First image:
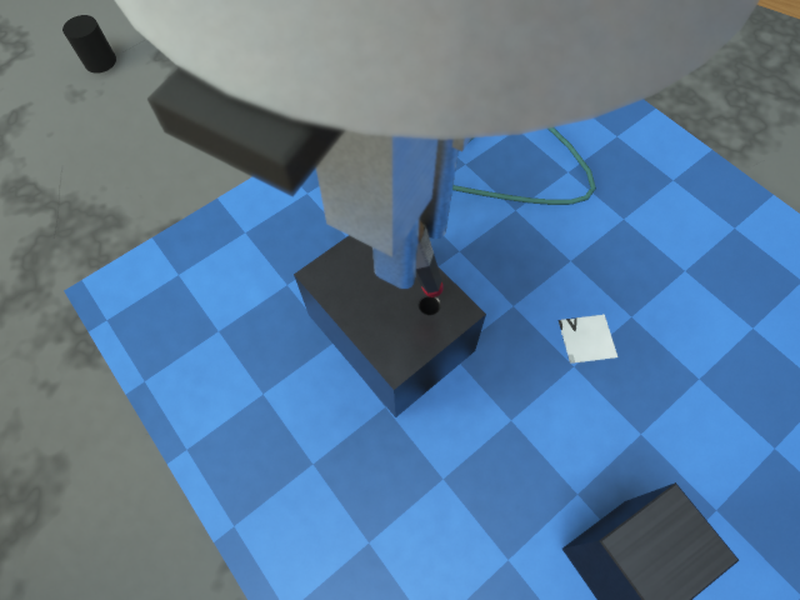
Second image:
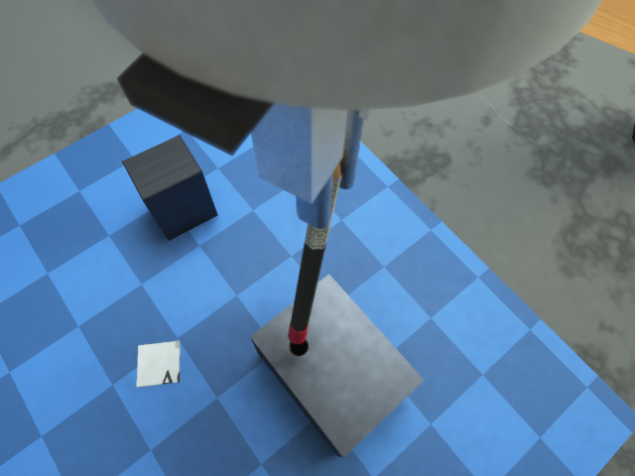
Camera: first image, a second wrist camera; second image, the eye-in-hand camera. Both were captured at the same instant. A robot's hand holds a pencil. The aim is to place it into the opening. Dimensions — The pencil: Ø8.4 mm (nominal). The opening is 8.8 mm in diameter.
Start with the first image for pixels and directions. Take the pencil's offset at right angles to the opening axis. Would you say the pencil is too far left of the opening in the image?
No
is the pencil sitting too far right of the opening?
yes
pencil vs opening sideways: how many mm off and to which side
0.9 mm, right
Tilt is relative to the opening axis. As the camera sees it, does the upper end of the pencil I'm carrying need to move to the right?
Yes
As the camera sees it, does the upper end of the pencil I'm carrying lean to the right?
No
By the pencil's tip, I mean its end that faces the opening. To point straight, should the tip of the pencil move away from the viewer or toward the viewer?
toward
